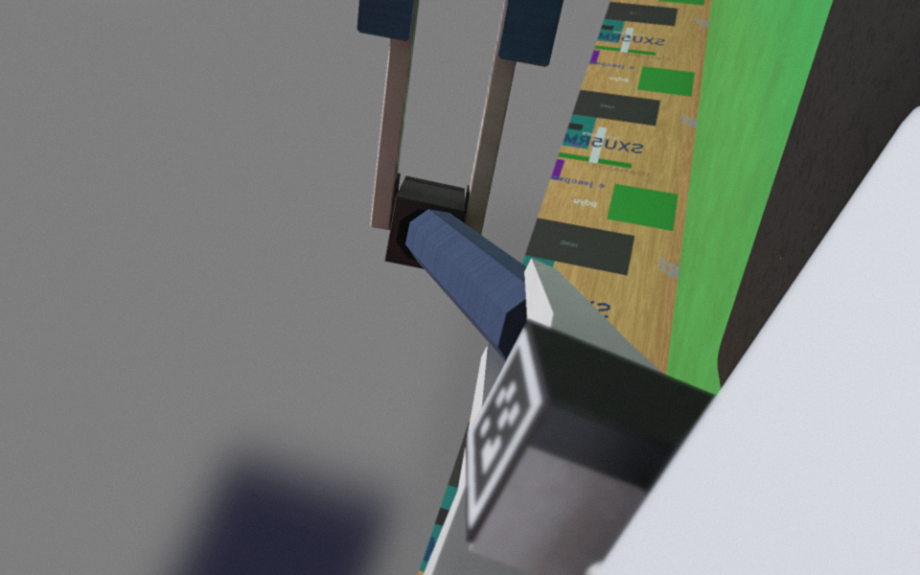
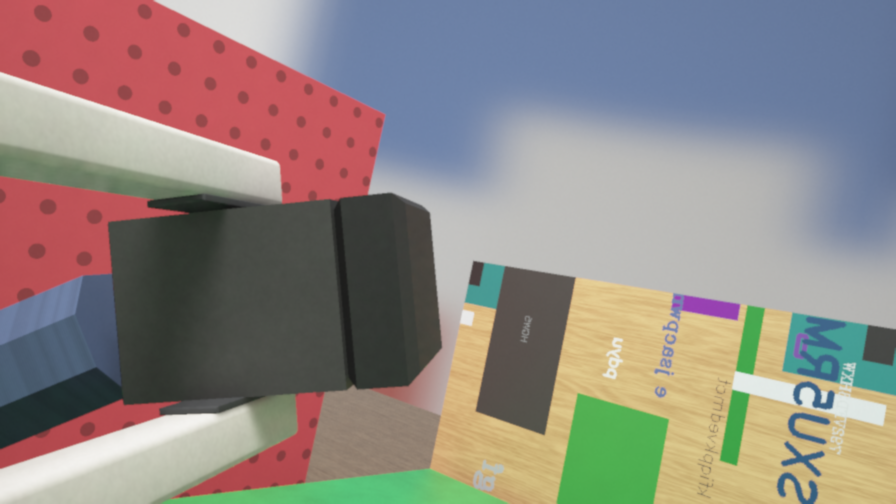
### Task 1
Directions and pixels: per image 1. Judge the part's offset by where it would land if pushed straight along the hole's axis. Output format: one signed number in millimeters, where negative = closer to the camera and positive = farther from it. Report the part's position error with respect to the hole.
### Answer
-2.3
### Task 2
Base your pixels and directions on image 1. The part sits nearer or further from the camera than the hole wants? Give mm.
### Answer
Nearer, 2.3 mm.
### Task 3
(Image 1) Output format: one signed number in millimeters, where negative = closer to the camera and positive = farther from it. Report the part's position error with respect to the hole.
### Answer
-2.3
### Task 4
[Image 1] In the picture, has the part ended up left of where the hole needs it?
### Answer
No
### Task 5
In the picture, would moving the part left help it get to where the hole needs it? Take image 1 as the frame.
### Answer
Yes
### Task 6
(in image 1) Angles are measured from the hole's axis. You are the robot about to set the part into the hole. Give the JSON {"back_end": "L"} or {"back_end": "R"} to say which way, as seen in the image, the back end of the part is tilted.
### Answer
{"back_end": "R"}
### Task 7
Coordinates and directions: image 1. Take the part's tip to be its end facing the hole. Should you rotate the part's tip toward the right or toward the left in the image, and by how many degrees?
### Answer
Toward the right, 17.4°
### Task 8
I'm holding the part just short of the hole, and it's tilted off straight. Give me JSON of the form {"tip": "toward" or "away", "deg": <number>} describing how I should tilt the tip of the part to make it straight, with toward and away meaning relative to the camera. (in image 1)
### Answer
{"tip": "toward", "deg": 5.2}
